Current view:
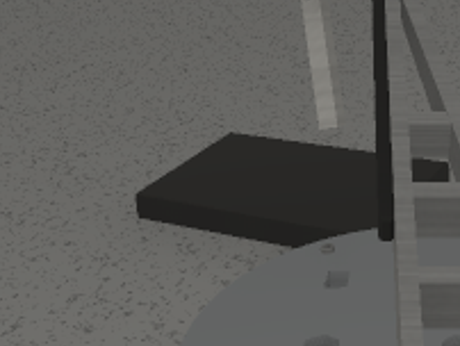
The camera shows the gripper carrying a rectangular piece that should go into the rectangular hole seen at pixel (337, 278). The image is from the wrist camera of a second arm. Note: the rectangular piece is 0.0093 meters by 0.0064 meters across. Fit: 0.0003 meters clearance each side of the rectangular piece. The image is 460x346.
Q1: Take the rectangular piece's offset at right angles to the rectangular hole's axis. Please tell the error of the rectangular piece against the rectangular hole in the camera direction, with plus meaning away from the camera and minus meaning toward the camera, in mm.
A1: +32 mm
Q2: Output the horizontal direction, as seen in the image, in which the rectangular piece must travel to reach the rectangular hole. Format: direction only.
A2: left
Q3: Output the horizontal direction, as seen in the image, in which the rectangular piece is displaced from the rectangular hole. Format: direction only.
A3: right
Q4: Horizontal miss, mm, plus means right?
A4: 3 mm
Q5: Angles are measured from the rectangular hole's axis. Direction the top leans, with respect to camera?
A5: Away from the camera.
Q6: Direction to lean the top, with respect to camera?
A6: Toward the camera.
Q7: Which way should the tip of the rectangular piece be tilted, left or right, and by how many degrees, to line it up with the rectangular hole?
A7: Left, 4 degrees
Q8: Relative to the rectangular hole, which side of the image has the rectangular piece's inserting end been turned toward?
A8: Right
